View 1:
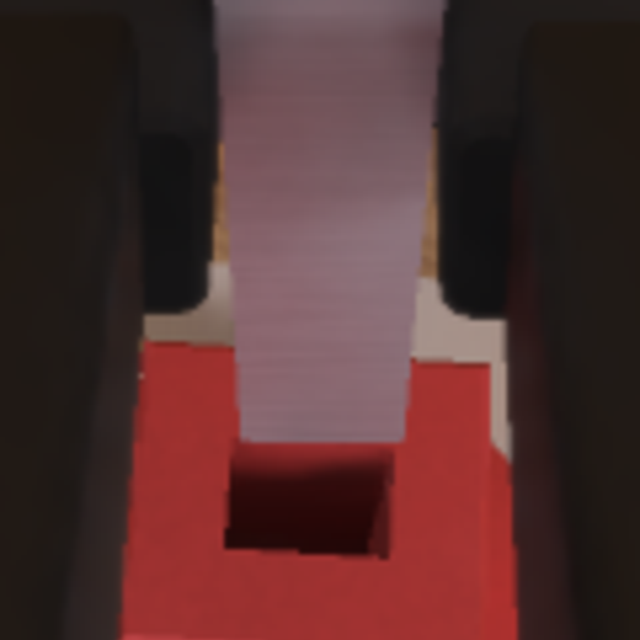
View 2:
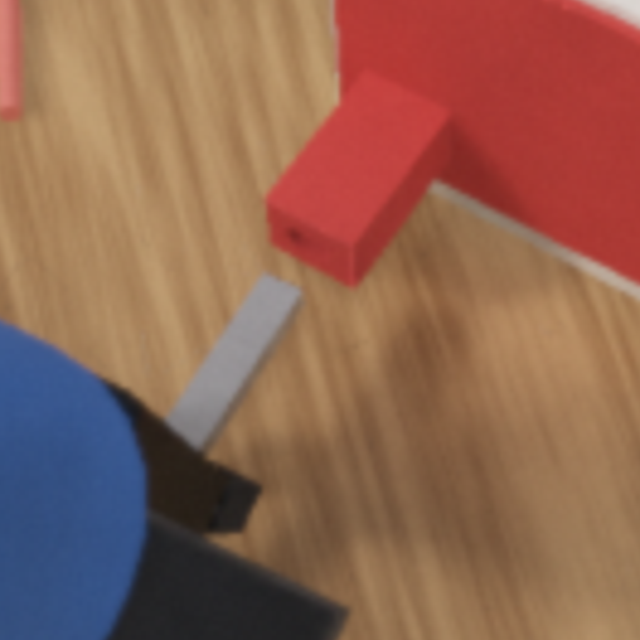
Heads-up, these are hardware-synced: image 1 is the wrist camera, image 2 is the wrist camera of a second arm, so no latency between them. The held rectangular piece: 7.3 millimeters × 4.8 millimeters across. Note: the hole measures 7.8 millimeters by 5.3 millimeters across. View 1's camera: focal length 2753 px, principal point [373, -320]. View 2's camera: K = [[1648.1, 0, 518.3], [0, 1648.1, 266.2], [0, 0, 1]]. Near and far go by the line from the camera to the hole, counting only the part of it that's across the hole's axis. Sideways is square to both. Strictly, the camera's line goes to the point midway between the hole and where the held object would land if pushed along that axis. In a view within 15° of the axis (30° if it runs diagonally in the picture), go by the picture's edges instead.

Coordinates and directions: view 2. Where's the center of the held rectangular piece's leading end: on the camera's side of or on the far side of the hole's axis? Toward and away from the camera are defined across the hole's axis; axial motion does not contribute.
far side
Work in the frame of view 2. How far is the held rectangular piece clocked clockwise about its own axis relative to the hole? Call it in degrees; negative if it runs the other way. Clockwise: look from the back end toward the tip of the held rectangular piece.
-2
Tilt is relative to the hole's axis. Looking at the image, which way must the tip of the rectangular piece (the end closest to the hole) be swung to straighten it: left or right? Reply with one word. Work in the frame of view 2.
right
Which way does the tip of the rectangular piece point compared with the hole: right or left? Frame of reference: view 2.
Left
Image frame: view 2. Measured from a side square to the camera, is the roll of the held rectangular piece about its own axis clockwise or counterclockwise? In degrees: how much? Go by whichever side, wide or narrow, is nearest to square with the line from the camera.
Hard to tell from this view: somewhere between 17° clockwise and 34° counterclockwise. A closer look or another angle would help.
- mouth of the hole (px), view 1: [310, 497]
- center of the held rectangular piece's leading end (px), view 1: [322, 392]
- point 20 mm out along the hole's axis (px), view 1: [341, 351]
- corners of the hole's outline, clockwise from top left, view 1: [231, 436], [394, 447], [390, 559], [223, 548]
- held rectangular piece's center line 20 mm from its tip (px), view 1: [325, 222]
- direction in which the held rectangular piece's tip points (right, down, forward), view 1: [-0.02, 0.55, 0.83]
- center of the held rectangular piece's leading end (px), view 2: [285, 287]
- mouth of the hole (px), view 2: [309, 246]
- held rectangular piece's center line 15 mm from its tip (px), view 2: [237, 359]
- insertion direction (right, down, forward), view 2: [0.49, -0.74, 0.46]
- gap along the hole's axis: 7.5 mm
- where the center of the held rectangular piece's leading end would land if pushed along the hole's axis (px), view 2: [310, 254]
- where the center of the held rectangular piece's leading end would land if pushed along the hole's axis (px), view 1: [312, 444]
